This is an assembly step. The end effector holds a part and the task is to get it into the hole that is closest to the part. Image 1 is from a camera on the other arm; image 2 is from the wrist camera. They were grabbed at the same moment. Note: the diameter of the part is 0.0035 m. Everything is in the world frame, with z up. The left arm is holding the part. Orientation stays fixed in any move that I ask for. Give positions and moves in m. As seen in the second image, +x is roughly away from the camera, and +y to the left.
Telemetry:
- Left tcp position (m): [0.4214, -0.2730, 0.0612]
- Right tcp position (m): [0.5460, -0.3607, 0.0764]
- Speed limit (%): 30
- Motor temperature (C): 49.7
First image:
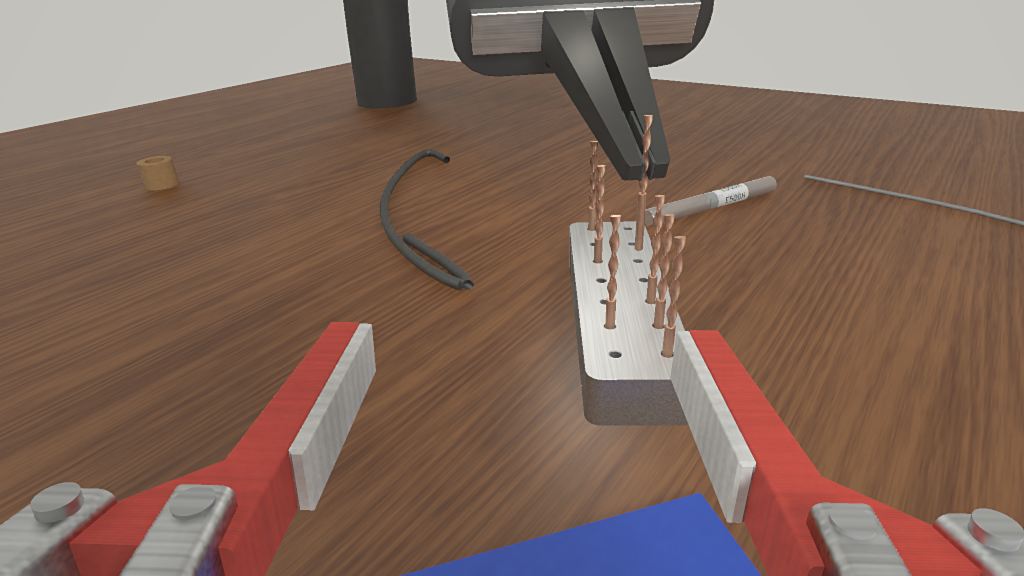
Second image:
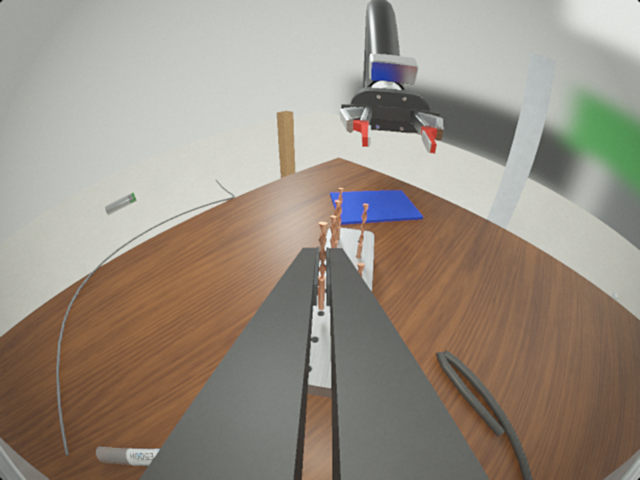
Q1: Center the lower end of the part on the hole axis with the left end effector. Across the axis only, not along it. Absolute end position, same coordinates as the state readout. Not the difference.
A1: [0.4215, -0.2729, 0.0612]

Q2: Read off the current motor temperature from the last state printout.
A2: 49.7 C

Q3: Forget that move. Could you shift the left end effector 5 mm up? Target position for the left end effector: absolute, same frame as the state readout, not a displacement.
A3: [0.4214, -0.2730, 0.0662]
